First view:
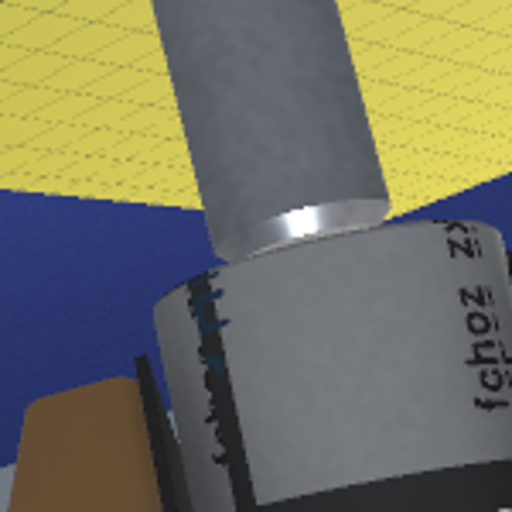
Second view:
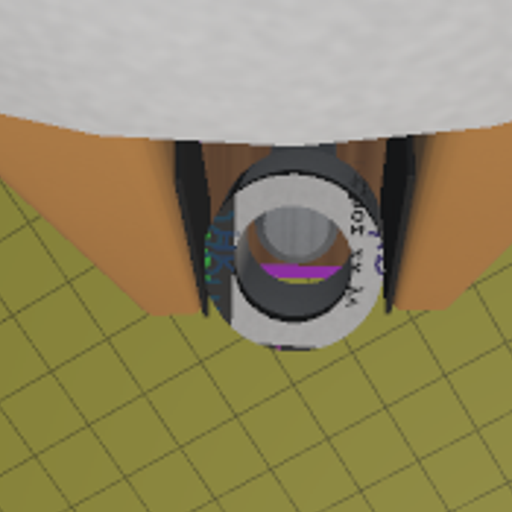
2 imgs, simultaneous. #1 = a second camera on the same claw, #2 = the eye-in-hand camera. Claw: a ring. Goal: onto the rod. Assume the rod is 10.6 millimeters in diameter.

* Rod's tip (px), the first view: (306, 248)
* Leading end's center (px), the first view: (321, 272)
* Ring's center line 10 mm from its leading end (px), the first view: (358, 436)
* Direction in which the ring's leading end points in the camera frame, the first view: [-0.17, -0.97, 0.17]
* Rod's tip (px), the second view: (296, 224)
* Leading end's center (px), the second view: (300, 231)
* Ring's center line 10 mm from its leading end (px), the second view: (296, 251)
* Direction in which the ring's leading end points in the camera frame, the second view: [0.07, -0.37, 0.93]
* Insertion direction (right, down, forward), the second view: [0.04, -0.37, 0.93]
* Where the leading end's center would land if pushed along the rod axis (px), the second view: (300, 228)
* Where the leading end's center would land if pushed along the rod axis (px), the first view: (315, 248)

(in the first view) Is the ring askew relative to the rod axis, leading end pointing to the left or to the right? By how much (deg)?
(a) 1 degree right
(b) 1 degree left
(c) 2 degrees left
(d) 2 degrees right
d

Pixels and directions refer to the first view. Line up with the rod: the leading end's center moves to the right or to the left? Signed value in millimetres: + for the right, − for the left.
-0.5

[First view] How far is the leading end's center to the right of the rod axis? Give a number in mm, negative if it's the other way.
0.5

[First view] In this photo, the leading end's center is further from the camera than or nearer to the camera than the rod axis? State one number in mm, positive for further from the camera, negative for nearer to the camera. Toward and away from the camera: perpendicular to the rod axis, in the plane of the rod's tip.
0.6

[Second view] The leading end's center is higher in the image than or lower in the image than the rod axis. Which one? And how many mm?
0.6 mm lower

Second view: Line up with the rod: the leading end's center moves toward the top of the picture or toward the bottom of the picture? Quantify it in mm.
0.6 mm up
